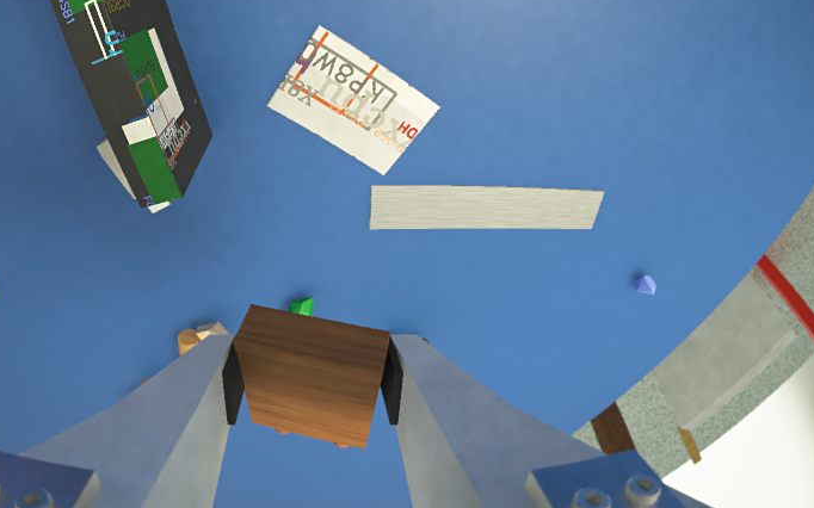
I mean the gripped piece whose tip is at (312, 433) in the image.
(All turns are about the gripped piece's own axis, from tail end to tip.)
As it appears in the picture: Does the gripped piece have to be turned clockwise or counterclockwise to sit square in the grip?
Counterclockwise

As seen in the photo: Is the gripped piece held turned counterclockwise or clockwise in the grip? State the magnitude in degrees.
Clockwise, 15°

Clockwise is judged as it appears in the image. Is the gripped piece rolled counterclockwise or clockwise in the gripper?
Clockwise
